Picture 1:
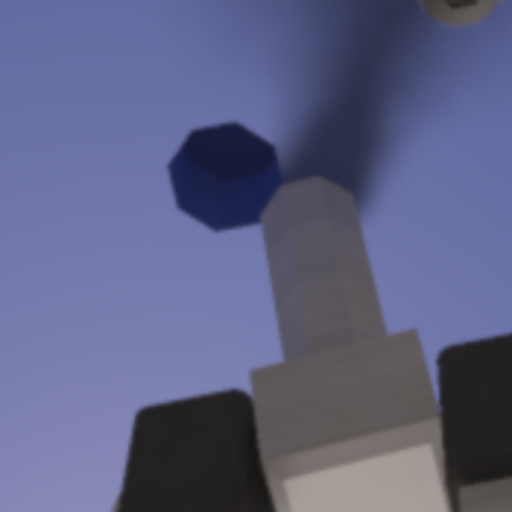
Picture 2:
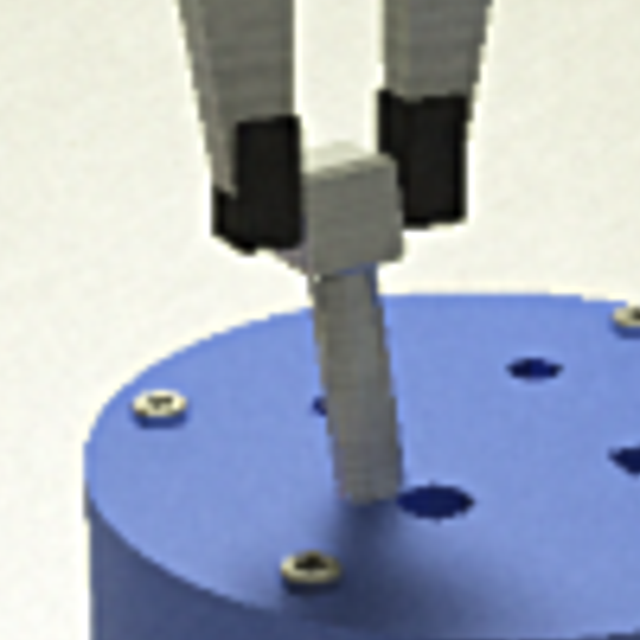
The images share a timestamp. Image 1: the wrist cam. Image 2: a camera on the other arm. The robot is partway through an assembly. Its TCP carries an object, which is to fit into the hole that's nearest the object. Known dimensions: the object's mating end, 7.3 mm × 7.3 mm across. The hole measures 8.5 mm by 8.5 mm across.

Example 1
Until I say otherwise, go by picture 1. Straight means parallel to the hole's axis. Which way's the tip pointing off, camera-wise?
Toward the camera.
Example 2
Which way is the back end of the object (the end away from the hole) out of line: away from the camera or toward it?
Away from the camera
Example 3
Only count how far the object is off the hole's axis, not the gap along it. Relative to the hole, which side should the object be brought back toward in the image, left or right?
Left
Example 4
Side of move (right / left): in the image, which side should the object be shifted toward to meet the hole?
Left
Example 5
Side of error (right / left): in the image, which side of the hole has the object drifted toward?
Right
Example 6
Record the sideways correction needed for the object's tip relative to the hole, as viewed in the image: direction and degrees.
Right, 6°
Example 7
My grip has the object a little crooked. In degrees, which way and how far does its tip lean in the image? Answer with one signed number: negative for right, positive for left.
6°
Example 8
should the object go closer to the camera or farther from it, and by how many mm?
closer to the camera, 3 mm
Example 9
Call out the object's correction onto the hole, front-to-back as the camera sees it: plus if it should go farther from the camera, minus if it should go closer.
-3 mm
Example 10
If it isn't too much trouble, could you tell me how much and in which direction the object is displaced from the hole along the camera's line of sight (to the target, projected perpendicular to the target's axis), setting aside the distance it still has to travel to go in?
3 mm away from the camera
